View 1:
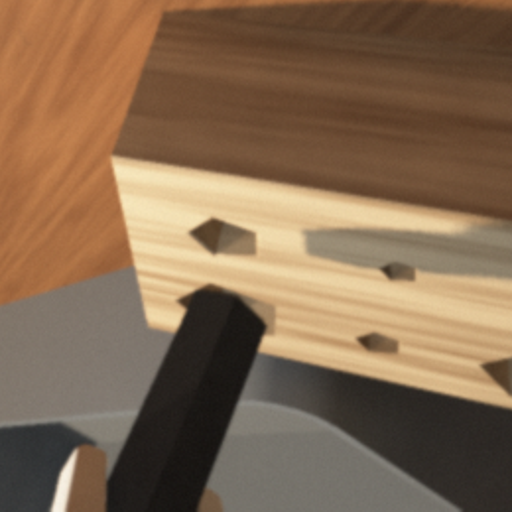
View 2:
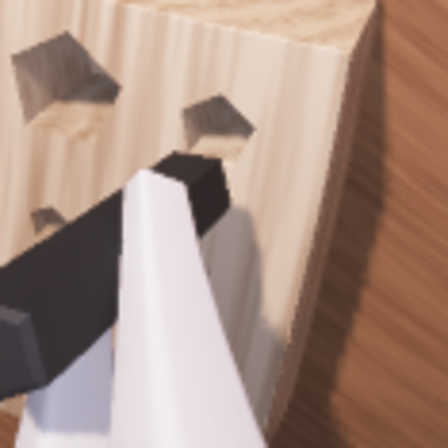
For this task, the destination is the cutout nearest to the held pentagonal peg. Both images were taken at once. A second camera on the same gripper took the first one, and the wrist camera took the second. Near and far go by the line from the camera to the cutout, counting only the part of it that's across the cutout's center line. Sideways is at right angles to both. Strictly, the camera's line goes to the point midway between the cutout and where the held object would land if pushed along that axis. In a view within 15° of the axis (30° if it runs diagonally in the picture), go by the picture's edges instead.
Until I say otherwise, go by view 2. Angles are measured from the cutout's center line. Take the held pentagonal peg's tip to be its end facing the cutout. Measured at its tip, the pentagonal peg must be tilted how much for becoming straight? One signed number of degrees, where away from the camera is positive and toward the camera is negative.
-10.2°

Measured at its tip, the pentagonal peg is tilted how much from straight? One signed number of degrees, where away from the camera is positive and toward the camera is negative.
+10.2°

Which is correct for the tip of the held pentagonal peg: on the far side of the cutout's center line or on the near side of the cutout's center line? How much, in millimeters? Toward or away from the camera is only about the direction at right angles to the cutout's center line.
Far side, 2.3 mm

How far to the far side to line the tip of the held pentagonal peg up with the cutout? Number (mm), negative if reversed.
-2.3

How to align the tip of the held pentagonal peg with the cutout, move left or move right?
Left

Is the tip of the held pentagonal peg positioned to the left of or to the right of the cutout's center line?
Right
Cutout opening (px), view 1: (226, 240)
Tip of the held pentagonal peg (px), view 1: (231, 307)
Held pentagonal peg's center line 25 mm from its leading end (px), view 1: (163, 466)
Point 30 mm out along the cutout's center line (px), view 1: (187, 420)
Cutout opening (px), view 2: (215, 131)
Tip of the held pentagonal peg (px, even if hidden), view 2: (196, 185)
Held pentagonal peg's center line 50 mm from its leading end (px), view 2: (45, 309)
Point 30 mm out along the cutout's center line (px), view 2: (144, 220)
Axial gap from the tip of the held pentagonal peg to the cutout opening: 12.4 mm
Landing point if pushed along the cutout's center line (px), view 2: (221, 151)
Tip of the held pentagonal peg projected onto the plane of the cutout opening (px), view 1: (244, 238)
